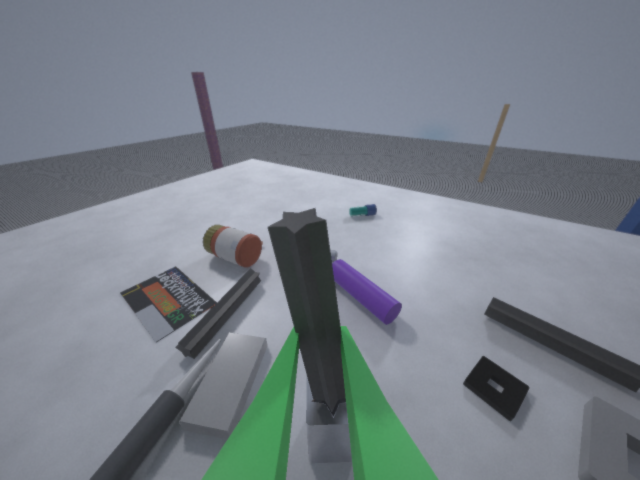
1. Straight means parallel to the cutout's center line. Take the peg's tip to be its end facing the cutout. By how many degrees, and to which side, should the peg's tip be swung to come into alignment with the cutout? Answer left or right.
8 degrees, left

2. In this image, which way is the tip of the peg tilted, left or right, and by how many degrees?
Right, 8 degrees

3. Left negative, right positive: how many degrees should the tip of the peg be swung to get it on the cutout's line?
-8°

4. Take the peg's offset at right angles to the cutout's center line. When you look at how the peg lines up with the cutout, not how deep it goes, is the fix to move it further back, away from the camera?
Yes

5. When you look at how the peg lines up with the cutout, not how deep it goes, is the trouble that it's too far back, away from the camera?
No

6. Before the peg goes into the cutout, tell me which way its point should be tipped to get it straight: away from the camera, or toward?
Away

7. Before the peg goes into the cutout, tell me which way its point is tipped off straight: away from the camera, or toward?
Toward
